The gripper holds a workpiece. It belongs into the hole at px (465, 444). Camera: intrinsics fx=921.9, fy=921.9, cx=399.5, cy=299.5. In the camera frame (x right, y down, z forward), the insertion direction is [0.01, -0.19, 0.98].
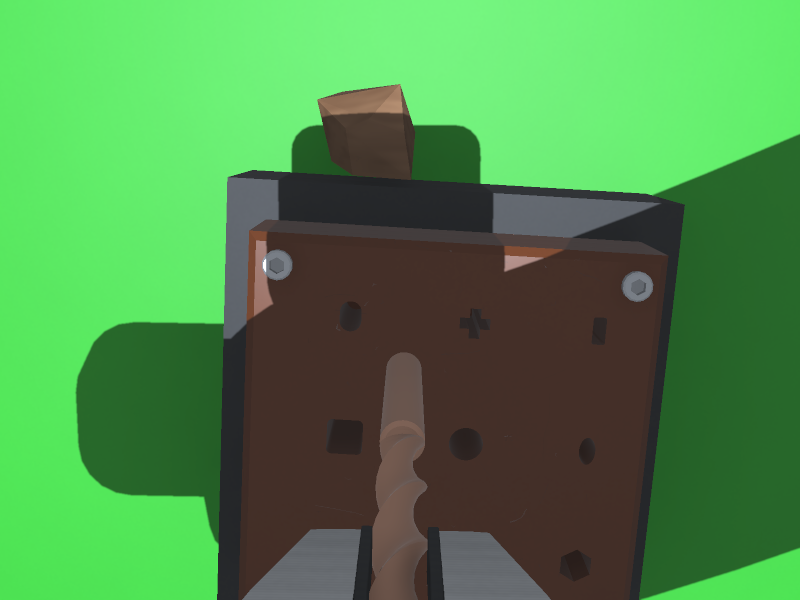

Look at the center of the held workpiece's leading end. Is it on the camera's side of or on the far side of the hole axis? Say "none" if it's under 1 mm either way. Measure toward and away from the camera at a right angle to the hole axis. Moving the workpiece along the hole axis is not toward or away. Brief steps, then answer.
Leading end at (403, 368), hole at (465, 444)
Gap along the axis ≈ 14.4 mm
Pushed straight in, it lands at (404, 347)
Its miss has a component of 102.2 px towards the camera
Scale that way ≈ 5.31 px/mm
Offset = 102.2 / 5.31 = 19.2 mm
=> camera's side
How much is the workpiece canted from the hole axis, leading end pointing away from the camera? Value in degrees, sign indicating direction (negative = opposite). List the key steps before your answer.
Leading end at (403, 368)
50 mm back along its center line: (401, 485)
If it were straight, that would be at (402, 485)
The difference has a component of 0.0 px towards the camera
At about 8.54 px/mm, that's 0.0 / 8.54 = 0.0 mm
Its tail end leans asin(0.0 / 50) = 0° that way
=> 0
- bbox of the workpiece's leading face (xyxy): [390, 354, 417, 381]
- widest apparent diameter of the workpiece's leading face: 28 px
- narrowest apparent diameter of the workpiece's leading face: 27 px
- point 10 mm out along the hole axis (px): (469, 463)
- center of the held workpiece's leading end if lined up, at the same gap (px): (471, 473)
